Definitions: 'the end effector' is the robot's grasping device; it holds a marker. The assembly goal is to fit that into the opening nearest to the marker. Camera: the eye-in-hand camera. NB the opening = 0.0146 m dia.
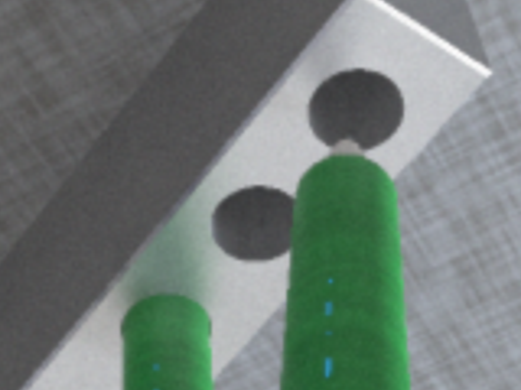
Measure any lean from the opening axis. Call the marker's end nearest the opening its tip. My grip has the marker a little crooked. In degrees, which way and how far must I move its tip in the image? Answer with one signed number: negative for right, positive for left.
4°
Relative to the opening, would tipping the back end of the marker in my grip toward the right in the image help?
Yes
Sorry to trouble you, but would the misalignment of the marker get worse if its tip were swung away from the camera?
Yes
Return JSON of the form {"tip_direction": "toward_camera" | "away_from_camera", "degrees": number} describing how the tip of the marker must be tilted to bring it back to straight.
{"tip_direction": "toward_camera", "degrees": 12}
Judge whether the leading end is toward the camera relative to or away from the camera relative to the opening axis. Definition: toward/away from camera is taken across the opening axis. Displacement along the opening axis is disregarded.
away
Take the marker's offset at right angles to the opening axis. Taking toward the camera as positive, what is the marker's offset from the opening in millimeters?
-2.3 mm
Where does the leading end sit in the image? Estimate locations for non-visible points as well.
[346, 138]
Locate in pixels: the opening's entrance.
[356, 111]
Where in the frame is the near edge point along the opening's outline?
[347, 69]
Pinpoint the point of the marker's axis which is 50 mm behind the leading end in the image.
[345, 293]
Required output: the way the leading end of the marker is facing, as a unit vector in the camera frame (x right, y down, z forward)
[0.00, -0.39, 0.92]
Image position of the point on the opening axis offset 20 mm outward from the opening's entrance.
[371, 186]
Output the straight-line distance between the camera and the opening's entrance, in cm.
23.8 cm
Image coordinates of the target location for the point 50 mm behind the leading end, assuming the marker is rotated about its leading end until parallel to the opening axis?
[389, 359]
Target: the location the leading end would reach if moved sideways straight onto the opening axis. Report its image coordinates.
[358, 122]
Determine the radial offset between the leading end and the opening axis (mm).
3.2 mm
